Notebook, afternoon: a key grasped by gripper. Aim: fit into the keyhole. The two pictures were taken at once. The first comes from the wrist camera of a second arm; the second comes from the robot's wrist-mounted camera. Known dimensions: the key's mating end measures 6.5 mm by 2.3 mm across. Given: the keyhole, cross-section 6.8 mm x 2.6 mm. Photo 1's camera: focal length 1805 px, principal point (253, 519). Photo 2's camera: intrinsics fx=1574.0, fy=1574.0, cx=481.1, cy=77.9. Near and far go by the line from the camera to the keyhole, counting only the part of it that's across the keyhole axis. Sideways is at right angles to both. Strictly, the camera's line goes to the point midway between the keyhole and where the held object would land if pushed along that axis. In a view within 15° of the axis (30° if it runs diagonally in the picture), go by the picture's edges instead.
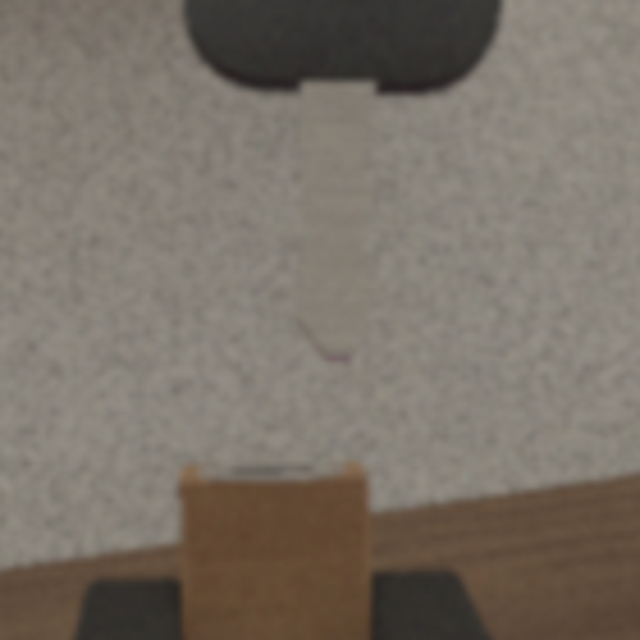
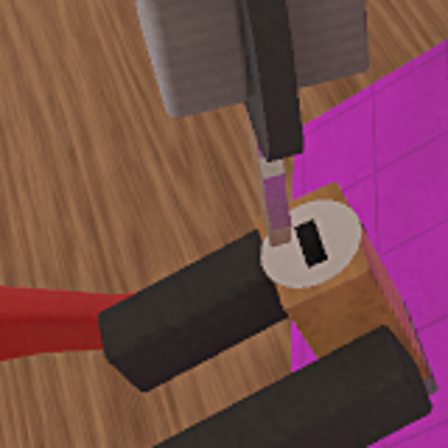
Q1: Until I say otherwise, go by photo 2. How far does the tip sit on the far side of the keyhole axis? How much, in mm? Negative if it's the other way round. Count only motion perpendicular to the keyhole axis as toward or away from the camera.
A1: -5.1
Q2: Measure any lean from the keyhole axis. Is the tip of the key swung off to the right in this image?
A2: No.
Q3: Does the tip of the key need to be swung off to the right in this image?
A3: Yes.
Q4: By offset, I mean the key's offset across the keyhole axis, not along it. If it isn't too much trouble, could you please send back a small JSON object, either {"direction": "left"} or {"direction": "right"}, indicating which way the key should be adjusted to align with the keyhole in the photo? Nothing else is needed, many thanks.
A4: {"direction": "right"}
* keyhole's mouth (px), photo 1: (272, 470)
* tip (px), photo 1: (338, 359)
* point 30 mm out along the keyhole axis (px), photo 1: (263, 96)
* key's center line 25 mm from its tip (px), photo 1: (341, 59)
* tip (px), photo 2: (279, 238)
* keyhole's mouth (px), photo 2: (311, 243)
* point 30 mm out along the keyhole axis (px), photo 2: (210, 78)
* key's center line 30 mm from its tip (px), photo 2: (251, 43)
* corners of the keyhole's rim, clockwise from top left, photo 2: (294, 227), (314, 218), (328, 259), (308, 268)
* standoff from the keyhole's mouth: 9.1 mm
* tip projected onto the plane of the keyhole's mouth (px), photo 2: (307, 283)
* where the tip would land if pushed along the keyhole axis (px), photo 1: (340, 471)
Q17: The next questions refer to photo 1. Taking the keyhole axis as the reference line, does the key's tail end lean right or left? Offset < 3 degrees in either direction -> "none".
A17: none
